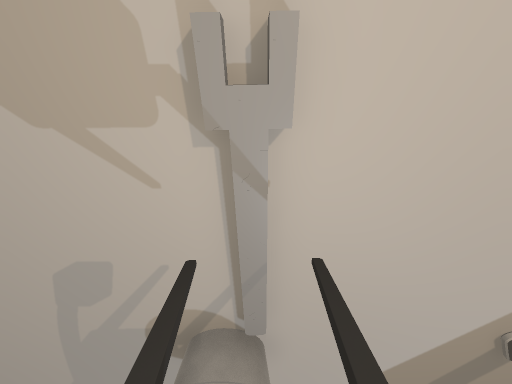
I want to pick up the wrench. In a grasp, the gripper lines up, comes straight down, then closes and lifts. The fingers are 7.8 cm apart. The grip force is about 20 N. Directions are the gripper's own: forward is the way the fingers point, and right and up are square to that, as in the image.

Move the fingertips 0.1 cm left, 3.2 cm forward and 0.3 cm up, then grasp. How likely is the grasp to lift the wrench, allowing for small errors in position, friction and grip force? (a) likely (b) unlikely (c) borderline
c
